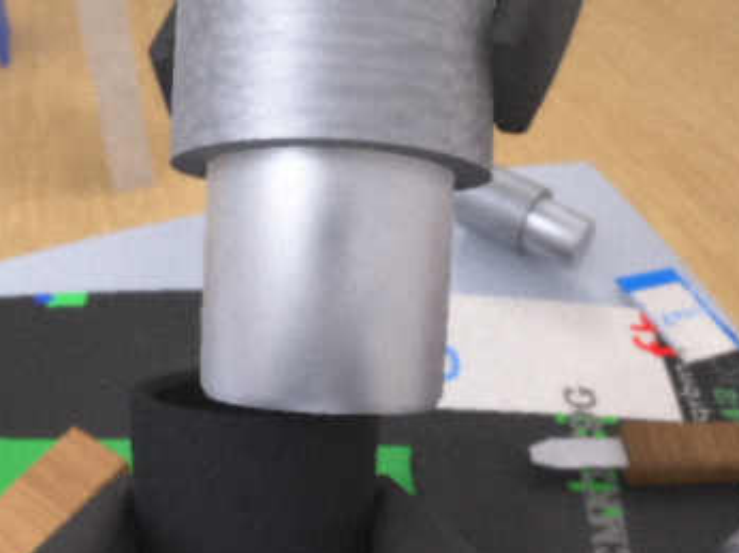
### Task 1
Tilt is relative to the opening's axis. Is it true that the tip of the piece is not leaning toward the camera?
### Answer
No

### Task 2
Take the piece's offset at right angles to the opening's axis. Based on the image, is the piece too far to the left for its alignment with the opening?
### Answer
No

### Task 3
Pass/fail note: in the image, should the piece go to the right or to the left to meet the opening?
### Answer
To the left

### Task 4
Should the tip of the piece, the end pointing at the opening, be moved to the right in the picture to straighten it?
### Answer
Yes

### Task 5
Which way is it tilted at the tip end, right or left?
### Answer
left

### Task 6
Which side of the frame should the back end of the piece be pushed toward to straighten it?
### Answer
Left

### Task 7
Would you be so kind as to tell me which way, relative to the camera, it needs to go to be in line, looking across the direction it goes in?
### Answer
Away from the camera
